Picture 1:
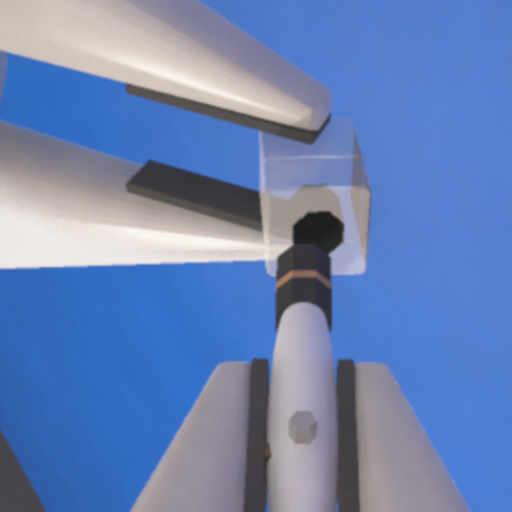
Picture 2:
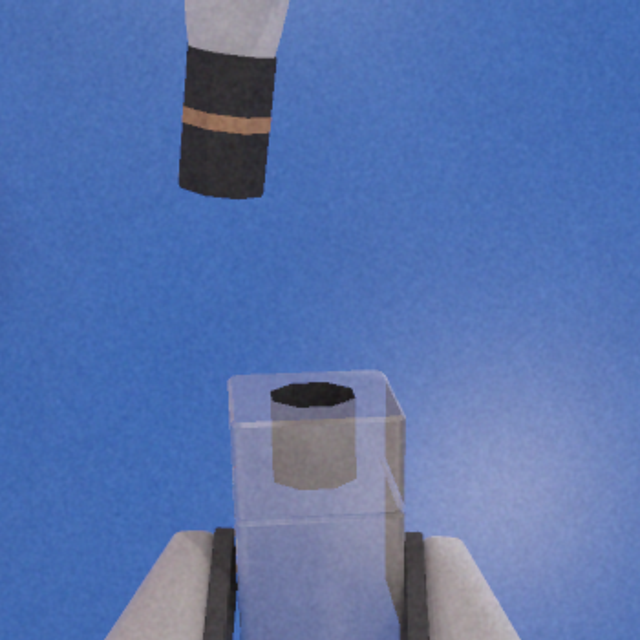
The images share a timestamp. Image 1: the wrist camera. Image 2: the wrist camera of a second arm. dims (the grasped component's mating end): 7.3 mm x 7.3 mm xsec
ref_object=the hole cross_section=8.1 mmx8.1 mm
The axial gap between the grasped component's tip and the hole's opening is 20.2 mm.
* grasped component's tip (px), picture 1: (303, 263)
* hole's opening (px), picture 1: (318, 233)
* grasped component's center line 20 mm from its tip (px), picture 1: (303, 371)
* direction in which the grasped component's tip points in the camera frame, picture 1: [-0.01, -0.74, 0.67]
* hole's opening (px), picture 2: (312, 394)
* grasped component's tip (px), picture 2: (220, 188)
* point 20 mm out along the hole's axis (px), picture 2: (308, 183)
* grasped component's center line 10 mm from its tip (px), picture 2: (230, 68)
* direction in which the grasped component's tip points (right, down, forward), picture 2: [-0.14, 0.89, 0.44]
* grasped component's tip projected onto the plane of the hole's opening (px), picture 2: (231, 410)
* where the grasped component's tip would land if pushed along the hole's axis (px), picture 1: (293, 189)
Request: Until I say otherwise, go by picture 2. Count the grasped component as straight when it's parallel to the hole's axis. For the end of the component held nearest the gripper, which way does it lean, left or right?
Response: right
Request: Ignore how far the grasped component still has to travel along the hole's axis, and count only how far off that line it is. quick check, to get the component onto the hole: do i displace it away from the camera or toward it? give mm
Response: away from the camera, 4.3 mm
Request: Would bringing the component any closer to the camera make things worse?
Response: Yes
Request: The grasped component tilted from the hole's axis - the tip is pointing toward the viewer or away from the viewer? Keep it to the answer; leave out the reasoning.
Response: away
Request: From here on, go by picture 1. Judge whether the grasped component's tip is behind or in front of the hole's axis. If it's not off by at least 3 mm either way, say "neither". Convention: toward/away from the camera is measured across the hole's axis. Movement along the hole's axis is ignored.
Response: in front
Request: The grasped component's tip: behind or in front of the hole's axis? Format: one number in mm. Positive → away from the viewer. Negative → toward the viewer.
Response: -8.5
